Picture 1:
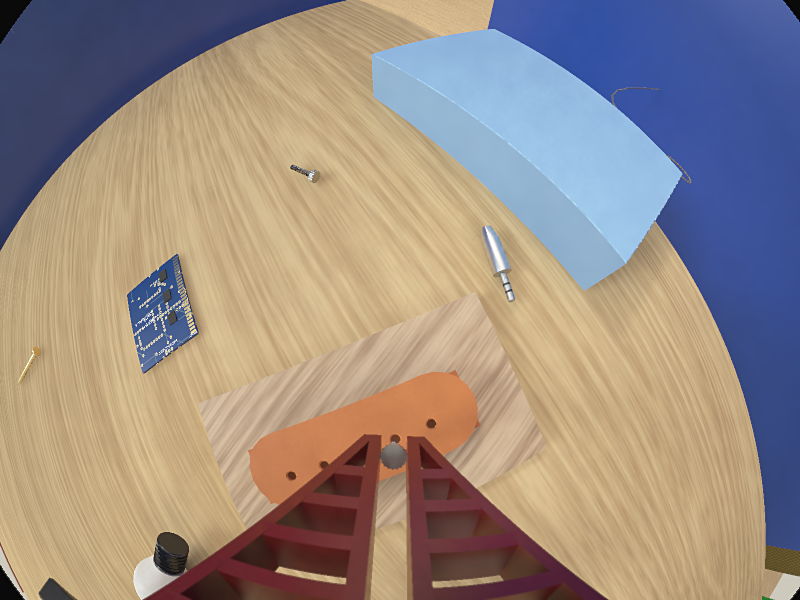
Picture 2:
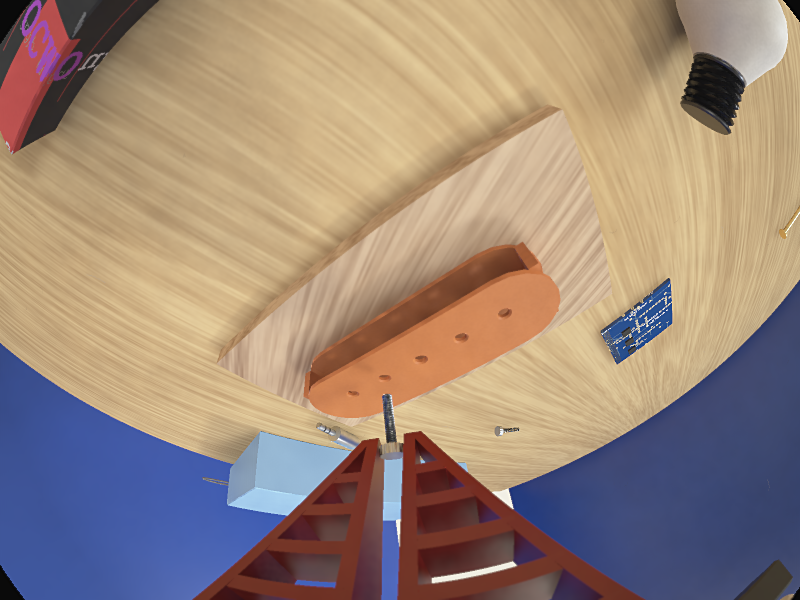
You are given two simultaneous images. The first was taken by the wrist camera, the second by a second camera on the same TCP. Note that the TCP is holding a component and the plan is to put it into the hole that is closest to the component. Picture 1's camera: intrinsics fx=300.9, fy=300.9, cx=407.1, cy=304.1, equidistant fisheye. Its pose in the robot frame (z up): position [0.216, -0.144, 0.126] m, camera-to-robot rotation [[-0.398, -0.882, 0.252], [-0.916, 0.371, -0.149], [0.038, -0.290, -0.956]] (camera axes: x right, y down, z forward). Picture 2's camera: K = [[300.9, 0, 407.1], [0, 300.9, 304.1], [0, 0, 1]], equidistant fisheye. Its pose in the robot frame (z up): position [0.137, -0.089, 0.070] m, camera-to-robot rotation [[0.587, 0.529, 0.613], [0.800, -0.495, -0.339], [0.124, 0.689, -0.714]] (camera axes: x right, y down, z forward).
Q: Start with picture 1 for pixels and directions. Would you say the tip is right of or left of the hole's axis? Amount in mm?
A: 0.5 mm left

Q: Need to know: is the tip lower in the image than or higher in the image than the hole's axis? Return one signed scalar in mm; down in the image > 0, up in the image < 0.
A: 1.0

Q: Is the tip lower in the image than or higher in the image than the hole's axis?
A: lower
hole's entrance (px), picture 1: (395, 439)
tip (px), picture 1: (394, 445)
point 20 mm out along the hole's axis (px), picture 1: (395, 449)
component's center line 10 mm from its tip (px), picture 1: (393, 451)
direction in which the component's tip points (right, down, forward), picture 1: [-0.04, 0.29, 0.96]
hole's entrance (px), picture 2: (384, 378)
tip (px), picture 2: (386, 395)
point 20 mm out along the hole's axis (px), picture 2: (390, 438)
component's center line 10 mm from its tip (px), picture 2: (390, 426)
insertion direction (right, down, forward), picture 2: [-0.12, -0.69, 0.71]
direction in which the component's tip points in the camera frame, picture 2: [-0.12, -0.69, 0.71]
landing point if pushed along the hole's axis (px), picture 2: (385, 376)
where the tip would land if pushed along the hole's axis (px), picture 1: (394, 442)
